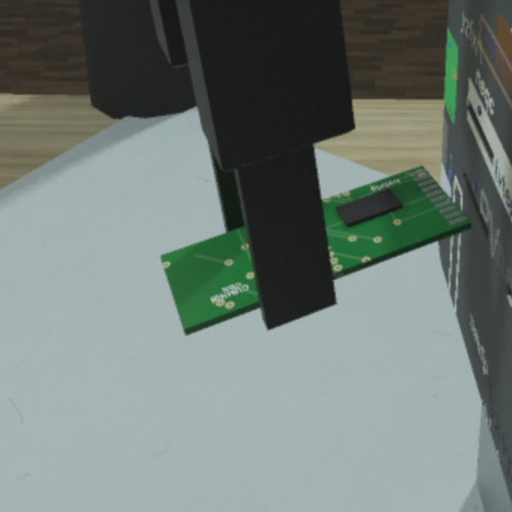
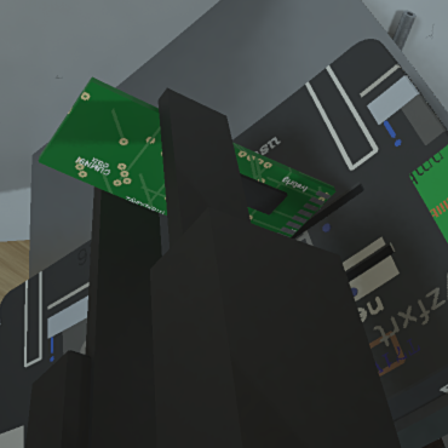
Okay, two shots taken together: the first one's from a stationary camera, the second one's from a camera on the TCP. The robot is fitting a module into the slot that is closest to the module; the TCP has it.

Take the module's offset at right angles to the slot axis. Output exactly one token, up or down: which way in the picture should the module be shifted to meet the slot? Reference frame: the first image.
down
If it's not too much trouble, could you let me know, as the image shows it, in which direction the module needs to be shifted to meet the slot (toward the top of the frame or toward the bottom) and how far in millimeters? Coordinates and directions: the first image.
Toward the bottom of the frame, 2.0 mm
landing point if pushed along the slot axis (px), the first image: (478, 193)
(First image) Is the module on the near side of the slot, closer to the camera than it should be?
Yes
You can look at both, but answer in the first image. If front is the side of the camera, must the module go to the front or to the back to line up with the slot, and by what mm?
To the back, 4.2 mm.
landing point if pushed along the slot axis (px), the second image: (318, 233)
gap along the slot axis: 6.8 mm
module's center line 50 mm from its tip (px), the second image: (100, 138)
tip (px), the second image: (303, 222)
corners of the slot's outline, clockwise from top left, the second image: (281, 236), (359, 183), (362, 189), (283, 243)
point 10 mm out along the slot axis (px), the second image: (298, 197)
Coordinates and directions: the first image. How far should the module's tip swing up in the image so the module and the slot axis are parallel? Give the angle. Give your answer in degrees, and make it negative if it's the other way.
-15
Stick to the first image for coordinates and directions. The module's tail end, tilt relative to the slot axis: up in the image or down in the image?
down
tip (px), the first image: (446, 195)
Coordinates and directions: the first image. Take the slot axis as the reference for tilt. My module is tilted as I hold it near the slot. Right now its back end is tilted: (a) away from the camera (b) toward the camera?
b
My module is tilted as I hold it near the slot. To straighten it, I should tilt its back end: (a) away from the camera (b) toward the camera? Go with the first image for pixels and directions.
a
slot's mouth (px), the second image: (321, 214)
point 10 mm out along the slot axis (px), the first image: (428, 206)
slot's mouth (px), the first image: (474, 203)
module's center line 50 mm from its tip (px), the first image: (212, 279)
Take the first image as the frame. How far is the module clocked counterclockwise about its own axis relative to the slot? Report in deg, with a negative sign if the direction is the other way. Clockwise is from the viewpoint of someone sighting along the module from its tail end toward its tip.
0
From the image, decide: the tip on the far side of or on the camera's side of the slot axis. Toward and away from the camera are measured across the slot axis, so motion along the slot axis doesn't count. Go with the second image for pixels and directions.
camera's side
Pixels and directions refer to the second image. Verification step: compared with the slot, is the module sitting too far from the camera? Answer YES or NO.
NO
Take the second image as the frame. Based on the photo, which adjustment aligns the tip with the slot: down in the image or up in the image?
up
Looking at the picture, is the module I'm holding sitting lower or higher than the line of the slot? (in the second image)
lower
